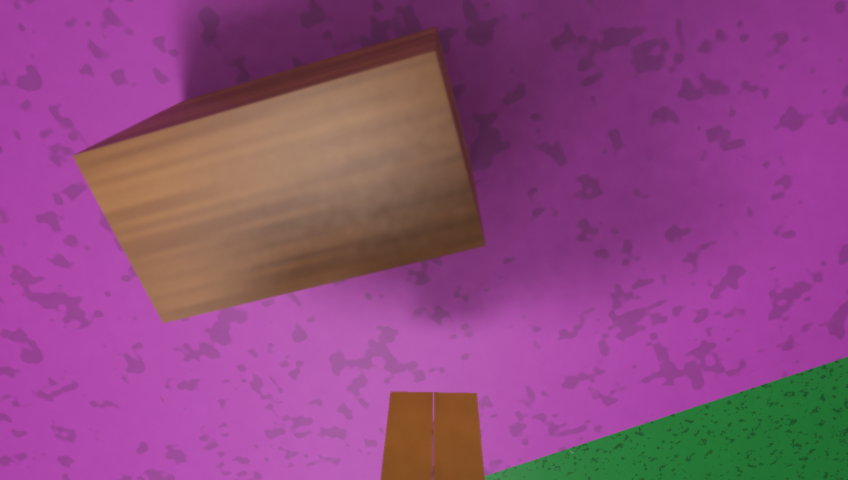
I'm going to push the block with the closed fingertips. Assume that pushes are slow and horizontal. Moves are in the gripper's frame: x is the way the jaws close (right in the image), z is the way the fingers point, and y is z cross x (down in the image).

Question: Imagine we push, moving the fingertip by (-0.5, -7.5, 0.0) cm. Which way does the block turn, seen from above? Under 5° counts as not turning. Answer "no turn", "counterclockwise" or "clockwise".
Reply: counterclockwise

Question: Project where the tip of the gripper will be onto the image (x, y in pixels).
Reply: (409, 105)

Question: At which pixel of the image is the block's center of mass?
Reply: (311, 162)
